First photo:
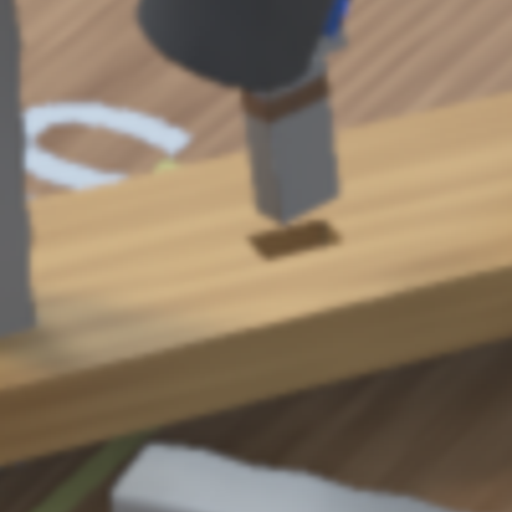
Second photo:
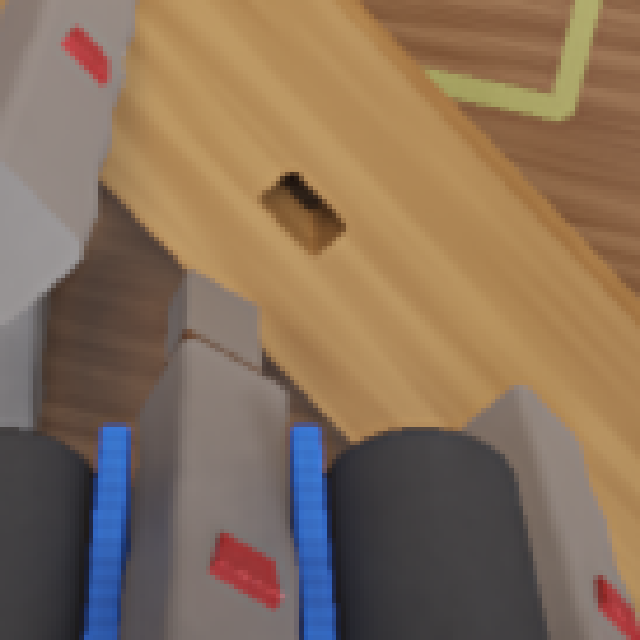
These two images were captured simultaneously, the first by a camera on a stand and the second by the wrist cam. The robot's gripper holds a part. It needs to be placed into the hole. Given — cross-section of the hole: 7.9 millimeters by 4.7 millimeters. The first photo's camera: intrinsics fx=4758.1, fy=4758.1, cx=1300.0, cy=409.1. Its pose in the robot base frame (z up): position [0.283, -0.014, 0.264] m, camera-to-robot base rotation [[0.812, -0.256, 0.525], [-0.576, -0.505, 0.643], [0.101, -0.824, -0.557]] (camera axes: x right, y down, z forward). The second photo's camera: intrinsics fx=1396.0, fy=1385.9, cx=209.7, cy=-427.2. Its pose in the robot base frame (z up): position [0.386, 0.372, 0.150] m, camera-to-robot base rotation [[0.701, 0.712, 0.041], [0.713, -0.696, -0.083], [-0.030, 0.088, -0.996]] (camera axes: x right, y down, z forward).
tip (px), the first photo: x=298, y=204
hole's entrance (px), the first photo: x=295, y=239
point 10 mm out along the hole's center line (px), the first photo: x=293, y=145
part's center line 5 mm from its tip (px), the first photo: x=292, y=155
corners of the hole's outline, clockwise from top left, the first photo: x=243, y=236, x=325, y=217, x=346, y=242, x=264, y=261
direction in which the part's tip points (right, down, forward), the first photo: [-0.01, 0.85, 0.53]
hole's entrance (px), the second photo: x=302, y=213
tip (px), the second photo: x=214, y=304
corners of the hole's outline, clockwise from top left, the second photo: x=255, y=199, x=292, y=167, x=350, y=228, x=313, y=259
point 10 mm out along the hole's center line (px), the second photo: x=307, y=276
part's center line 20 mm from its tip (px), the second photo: x=211, y=447
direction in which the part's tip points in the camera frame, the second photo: [0.01, 0.01, 1.00]
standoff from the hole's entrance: 9 mm
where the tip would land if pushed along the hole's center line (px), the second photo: x=216, y=245
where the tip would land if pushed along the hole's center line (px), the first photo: x=300, y=290

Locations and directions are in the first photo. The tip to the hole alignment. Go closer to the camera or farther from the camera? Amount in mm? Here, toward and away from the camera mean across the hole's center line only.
9 mm farther

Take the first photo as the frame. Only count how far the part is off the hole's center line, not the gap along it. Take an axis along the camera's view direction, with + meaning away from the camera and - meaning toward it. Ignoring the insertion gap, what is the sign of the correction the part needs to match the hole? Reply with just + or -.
+

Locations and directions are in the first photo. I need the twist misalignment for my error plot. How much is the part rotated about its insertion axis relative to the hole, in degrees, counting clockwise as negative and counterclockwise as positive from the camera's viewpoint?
18°

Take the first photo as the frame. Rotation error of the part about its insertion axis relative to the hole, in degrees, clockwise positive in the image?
-18

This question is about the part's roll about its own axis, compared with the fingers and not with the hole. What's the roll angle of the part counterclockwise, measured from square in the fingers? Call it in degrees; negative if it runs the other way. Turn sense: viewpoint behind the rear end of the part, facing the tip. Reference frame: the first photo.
-29
